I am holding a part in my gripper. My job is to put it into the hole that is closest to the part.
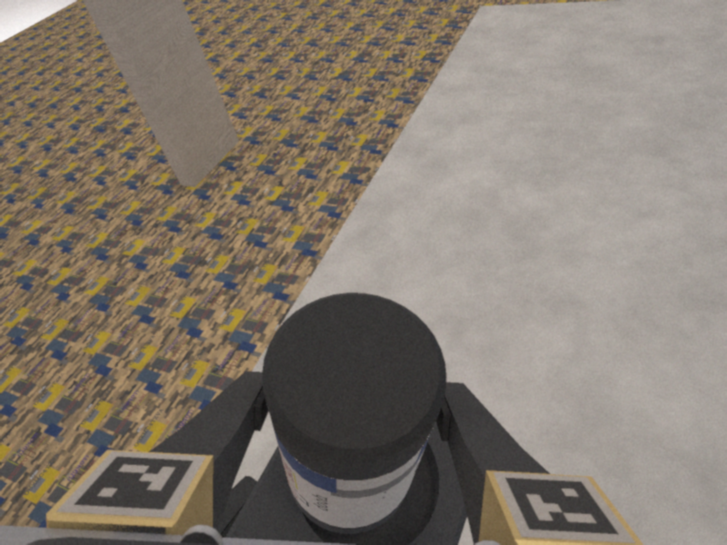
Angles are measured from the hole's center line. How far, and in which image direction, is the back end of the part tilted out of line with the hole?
2.0° to the right

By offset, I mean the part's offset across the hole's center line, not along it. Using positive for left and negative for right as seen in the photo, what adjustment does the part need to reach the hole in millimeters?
-6.5 mm

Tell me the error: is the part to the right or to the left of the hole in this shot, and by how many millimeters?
To the left, 6.5 millimeters

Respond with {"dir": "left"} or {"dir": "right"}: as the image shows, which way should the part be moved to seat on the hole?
{"dir": "right"}
